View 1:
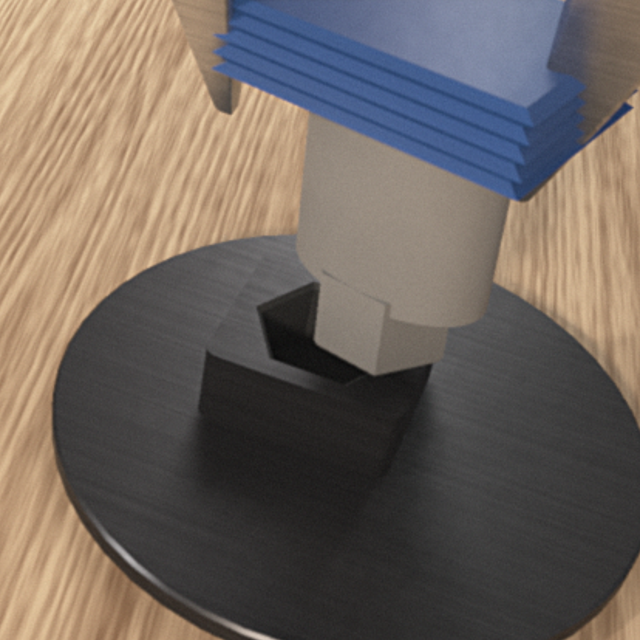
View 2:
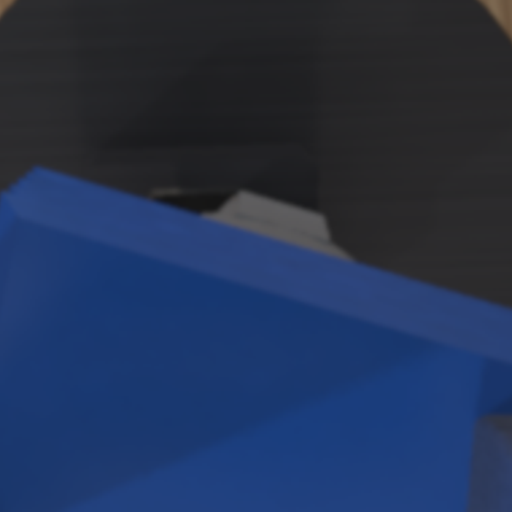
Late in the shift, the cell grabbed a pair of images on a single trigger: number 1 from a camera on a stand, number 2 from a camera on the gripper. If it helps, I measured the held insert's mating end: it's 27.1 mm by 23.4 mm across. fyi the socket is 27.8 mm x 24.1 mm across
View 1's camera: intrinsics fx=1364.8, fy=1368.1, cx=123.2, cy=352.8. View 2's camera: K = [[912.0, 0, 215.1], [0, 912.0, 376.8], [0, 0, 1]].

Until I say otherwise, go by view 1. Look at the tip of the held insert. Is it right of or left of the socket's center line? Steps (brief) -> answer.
Tip at (380, 331), socket at (329, 331)
Gap along the axis ≈ 3.9 mm
Pushed straight in, it lands at (376, 346)
Its miss has a component of 49.2 px right
Scale that way ≈ 5.31 px/mm
Offset = 49.2 / 5.31 = 9.3 mm
Final answer: Right

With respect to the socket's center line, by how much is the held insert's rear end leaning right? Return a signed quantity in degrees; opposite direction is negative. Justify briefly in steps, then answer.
Tip at (380, 331)
50 mm back along its center line: (416, 96)
If it were straight, that would be at (439, 100)
The difference has a component of 23.2 px left
At about 6.2 px/mm, that's 23.2 / 6.2 = 3.7 mm
Its rear end leans asin(3.7 / 50) = 4° that way, so its tip points right
Final answer: -4

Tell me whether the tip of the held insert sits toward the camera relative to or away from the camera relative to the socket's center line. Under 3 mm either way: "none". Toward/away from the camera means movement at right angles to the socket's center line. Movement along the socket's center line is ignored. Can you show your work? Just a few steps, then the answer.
View 1: tip at (380, 331), socket at (329, 331)
View 2: tip at (259, 270), socket at (201, 267)
Let g be the gap along the axis, d the offset away from view 1's camera, and s the offset to the right in view 1
s ≈ 9.3 mm
In view 1 it looks 2.0 mm out along the axis: 0.77 g + 0.64 d - 0.01 s = 2.0
In view 2 it looks 0.9 mm out along the axis: 0.27 g - 0.95 d - 0.15 s = 0.9
Solving: g = 3.8 mm, d = -1.3 mm
Final answer: none

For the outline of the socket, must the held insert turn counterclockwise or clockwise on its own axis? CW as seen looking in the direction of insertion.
Counterclockwise
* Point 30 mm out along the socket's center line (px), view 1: (357, 203)
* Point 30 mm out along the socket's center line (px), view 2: (204, 326)
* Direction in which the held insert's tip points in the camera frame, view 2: [0.05, -0.39, 0.92]
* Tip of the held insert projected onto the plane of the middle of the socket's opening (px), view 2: (258, 264)
